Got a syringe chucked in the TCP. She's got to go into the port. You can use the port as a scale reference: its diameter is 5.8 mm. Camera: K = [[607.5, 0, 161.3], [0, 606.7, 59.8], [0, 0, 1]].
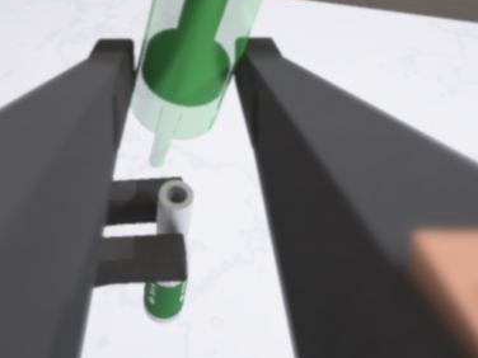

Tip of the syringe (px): [156, 162]
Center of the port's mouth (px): [176, 194]
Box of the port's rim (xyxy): [166, 185, 187, 203]
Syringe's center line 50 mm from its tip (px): [199, 20]
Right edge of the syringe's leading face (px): [163, 163]
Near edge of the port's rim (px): [175, 203]
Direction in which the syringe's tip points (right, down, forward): [-0.19, 0.71, 0.67]
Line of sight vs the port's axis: 34.2°

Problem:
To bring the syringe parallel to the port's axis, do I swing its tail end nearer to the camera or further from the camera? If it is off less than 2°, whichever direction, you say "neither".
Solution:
neither

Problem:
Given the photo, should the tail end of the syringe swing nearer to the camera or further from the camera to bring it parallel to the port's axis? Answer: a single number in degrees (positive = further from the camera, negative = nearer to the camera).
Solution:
-0.9

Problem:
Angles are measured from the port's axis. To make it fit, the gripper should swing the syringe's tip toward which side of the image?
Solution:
Right

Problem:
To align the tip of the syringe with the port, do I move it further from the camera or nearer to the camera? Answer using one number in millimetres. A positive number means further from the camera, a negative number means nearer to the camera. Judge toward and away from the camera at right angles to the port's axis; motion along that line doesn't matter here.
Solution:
-5.9

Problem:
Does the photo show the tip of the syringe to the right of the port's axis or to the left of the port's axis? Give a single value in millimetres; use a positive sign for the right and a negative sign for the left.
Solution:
-6.4

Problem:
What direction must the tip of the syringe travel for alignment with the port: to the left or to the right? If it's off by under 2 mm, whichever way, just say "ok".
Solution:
Right
